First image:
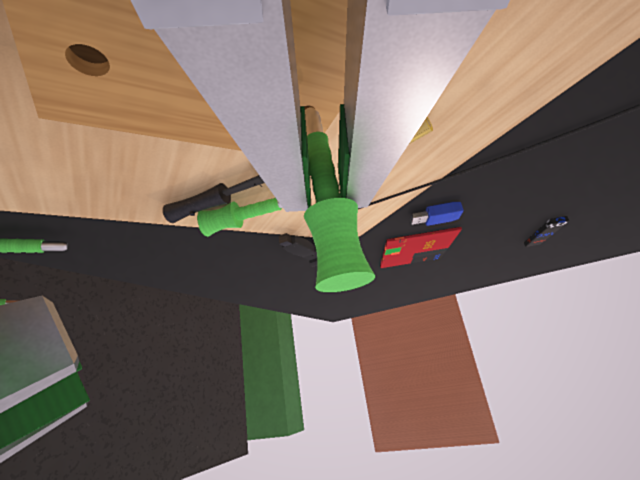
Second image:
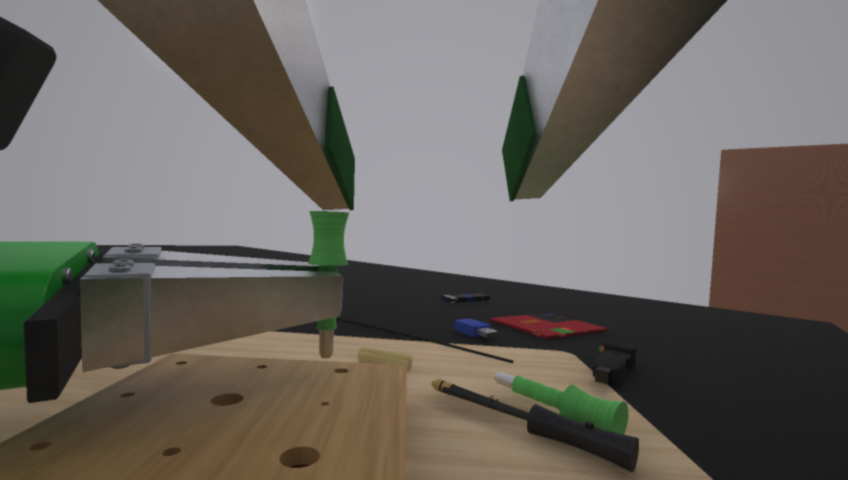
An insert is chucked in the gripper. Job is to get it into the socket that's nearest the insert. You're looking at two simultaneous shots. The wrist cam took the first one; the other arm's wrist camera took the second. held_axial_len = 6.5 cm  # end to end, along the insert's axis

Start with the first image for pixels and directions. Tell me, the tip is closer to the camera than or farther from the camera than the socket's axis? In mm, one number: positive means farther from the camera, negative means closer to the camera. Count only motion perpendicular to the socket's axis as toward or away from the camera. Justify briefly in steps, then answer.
The first image: tip at [310, 111], socket at [307, 111]
The second image: tip at [325, 357], socket at [341, 370]
Let g be the gap along the axis, d the offset away from the first image's camera, and s the offset to the right in the first image
s ≈ 0.9 mm
In the first image it looks 0.2 mm out along the axis: 0.74 g + 0.67 d = 0.2
In the second image it looks -7.1 mm across the axis (right is positive): 0.92 d - 0.39 s = -7.1
Solving: g = 6.9 mm, d = -7.3 mm
=> -7.3
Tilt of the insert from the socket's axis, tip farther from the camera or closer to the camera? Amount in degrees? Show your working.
If it were straight, the insert would be seen about 48° from end-on
It's seen about 47° from end-on
Its rear end leans 48 - 47 = 1° closer to the camera, so its tip points farther from the camera
=> farther, 1°
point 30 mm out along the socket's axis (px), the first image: [318, 177]
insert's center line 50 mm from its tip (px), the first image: [335, 235]
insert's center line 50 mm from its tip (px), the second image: [328, 246]
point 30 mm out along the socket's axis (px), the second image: [344, 305]
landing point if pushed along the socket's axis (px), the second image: [325, 372]
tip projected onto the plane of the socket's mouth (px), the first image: [307, 97]
